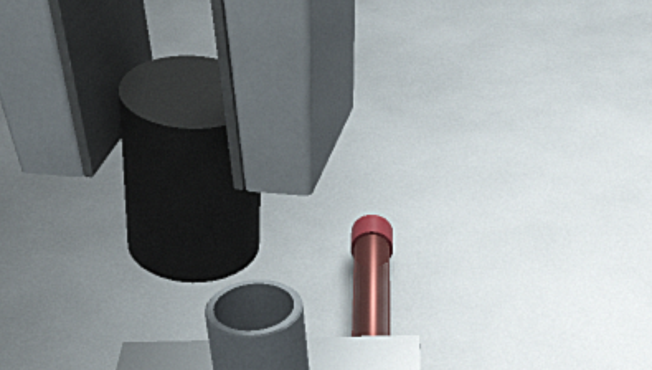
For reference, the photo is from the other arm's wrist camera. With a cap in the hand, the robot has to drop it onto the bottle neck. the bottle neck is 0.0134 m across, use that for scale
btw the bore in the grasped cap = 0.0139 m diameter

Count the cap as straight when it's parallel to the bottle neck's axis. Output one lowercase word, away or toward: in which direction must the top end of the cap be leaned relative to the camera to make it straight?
away
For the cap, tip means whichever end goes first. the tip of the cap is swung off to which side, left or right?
left
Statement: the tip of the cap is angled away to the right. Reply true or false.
false
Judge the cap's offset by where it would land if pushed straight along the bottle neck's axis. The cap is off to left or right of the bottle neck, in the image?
Left
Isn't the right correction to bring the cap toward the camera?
Yes
